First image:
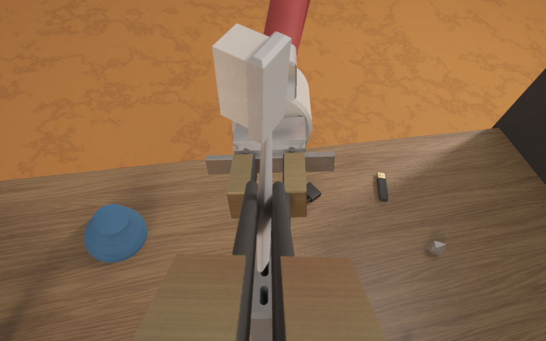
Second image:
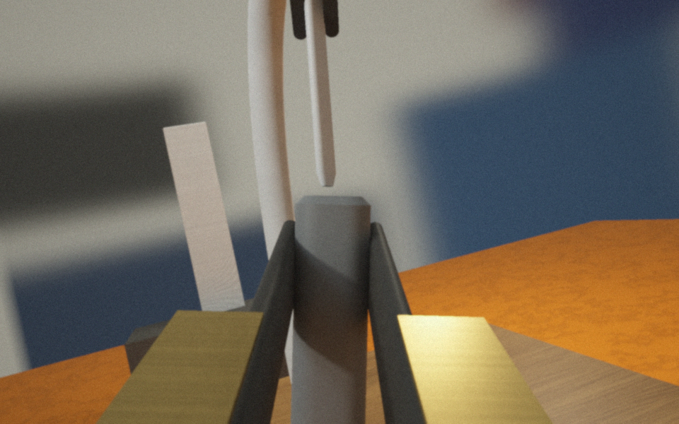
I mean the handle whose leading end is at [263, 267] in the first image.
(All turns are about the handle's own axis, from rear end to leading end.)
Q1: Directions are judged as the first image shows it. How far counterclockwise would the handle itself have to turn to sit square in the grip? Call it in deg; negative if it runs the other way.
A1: 30
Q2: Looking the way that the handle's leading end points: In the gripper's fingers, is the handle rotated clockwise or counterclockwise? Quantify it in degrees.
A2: 30 degrees clockwise
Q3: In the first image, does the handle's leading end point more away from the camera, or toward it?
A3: Away
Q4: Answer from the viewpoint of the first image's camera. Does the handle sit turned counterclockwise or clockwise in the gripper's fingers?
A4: Clockwise
